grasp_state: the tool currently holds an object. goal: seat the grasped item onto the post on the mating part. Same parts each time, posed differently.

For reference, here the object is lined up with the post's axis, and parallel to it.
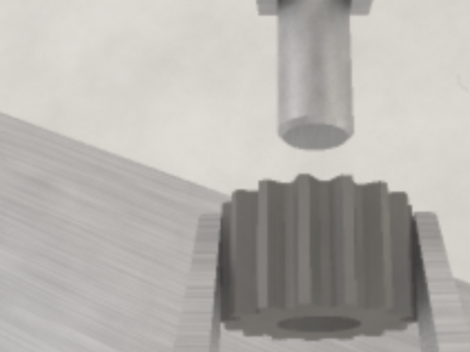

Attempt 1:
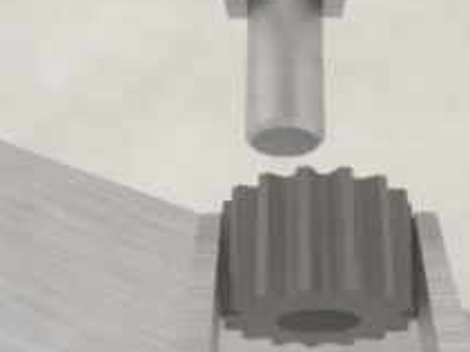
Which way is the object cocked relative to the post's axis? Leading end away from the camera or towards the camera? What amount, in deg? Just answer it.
3 degrees away

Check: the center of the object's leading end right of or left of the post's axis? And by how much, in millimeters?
4.9 mm right

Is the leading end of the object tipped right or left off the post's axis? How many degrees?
0 degrees

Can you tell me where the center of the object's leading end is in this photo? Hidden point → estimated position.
(316, 208)

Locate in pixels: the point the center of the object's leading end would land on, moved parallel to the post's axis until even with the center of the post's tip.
(316, 157)

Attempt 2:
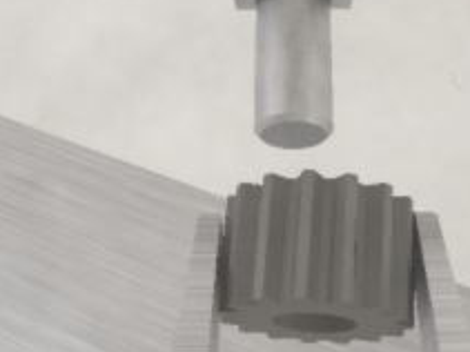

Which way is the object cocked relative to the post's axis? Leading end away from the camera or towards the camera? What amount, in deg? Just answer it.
2 degrees away

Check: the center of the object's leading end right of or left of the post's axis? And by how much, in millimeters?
4.2 mm right

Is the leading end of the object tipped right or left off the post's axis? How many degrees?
4 degrees right

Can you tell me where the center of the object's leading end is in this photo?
(321, 208)

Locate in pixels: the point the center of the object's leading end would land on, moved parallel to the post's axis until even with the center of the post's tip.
(320, 147)

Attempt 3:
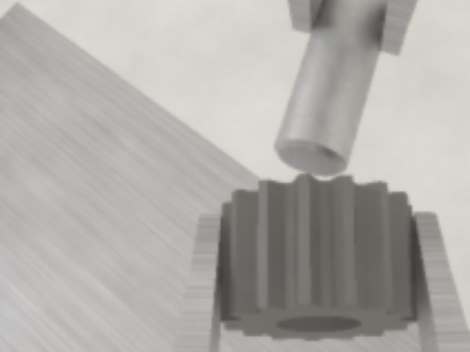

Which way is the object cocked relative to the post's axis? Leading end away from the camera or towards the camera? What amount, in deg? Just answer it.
2 degrees away

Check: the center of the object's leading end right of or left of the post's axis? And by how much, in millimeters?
3.4 mm right

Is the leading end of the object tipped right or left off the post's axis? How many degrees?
16 degrees left

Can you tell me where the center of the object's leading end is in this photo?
(316, 208)

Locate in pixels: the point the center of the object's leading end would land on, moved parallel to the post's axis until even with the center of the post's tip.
(330, 162)

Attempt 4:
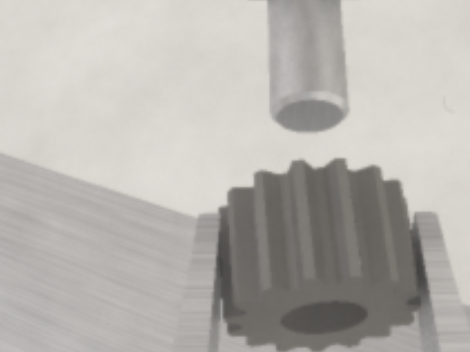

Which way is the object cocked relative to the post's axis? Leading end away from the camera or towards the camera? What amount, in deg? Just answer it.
6 degrees away

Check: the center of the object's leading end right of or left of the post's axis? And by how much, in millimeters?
0.4 mm left

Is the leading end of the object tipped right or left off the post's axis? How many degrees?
3 degrees left

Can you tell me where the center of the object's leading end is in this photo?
(312, 209)

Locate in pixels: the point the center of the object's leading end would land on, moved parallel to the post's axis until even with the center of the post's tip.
(308, 135)

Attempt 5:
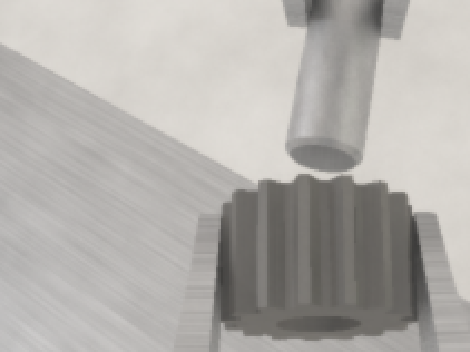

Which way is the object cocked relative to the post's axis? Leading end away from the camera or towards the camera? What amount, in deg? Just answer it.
1 degree away

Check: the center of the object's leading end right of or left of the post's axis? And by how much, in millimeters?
0.4 mm right

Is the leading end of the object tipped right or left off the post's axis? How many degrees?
10 degrees left

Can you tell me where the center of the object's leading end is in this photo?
(316, 208)

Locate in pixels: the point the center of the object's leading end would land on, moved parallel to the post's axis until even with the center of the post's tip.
(324, 164)

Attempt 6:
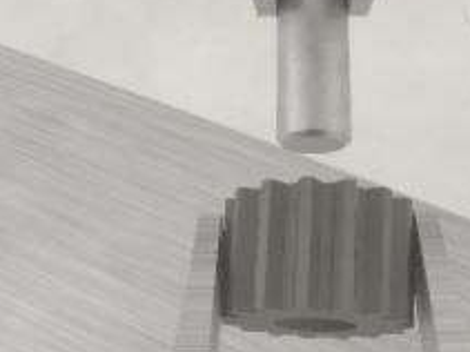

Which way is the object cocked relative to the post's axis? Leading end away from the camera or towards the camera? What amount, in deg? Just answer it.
6 degrees away

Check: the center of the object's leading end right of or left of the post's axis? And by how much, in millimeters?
0.8 mm right

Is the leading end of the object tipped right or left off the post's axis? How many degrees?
3 degrees right

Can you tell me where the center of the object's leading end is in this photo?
(320, 208)

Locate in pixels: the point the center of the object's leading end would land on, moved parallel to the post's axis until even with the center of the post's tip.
(319, 136)

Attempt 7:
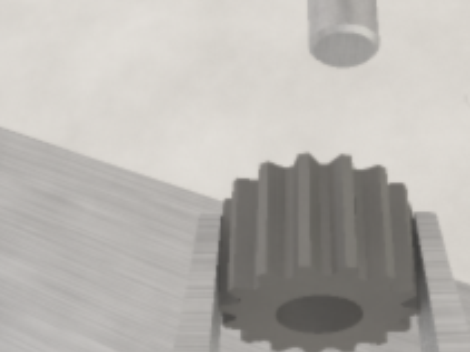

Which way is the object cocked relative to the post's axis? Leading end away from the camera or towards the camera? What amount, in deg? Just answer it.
8 degrees away

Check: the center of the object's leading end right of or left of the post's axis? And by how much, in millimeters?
5.4 mm left

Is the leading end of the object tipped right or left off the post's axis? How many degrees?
0 degrees

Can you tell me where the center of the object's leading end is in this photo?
(317, 209)

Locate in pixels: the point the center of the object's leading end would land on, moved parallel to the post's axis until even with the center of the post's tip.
(314, 54)
